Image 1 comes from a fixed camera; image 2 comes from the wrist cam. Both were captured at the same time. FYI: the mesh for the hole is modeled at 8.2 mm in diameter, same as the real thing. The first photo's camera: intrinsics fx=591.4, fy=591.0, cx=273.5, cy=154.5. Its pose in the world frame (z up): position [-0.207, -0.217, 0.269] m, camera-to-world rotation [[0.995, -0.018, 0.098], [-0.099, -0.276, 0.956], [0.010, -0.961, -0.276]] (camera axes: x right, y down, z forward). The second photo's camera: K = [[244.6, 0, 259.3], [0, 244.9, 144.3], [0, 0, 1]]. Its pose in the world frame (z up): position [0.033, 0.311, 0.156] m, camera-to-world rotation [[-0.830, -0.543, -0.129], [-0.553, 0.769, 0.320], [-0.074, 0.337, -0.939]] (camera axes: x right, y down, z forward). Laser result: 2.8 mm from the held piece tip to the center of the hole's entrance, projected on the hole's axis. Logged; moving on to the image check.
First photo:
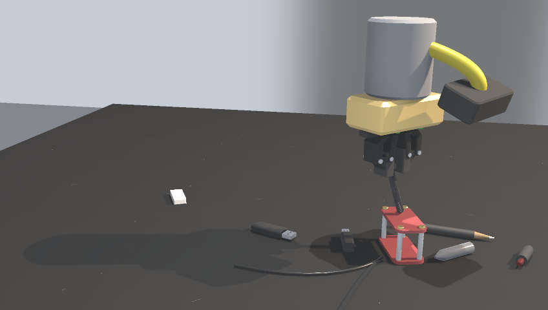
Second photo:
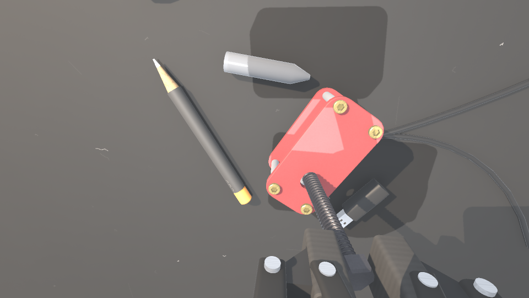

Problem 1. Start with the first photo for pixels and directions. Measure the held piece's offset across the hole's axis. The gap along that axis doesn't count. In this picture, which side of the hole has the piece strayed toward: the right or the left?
It has strayed toward the right.

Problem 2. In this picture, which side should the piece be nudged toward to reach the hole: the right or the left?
It should be nudged toward the left.

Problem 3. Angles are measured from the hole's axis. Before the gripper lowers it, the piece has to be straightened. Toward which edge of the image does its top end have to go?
Right

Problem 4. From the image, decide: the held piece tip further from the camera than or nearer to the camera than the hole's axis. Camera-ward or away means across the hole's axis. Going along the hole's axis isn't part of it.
Nearer

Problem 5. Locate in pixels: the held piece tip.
(400, 211)

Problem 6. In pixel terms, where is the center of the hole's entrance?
(397, 212)

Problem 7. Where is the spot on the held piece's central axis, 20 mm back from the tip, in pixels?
(396, 194)

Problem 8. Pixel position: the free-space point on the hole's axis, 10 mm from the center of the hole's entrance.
(398, 204)

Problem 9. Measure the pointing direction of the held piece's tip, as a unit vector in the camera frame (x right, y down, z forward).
[0.27, 0.94, 0.23]

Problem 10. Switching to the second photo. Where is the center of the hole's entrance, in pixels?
(307, 182)

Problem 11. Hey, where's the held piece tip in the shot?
(309, 177)

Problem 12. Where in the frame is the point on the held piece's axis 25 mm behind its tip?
(326, 214)

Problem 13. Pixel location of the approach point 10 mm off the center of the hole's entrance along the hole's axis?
(310, 191)

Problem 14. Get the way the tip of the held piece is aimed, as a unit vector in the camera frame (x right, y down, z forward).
[-0.12, -0.52, 0.84]

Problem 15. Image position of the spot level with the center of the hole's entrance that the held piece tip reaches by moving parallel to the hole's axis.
(308, 175)

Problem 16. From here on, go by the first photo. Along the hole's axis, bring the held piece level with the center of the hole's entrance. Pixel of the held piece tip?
(400, 214)

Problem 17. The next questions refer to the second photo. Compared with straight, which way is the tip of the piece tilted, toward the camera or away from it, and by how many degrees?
Toward the camera, 15°

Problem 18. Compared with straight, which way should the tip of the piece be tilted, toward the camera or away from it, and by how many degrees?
Away from the camera, 15°
